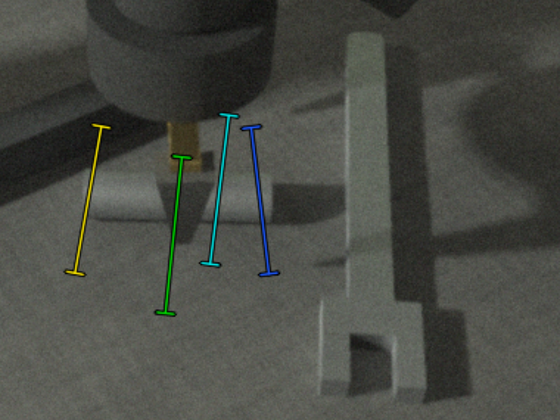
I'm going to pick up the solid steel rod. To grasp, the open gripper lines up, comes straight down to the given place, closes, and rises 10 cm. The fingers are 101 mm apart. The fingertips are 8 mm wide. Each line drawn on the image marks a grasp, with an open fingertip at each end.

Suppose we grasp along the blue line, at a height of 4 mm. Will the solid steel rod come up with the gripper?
Yes.
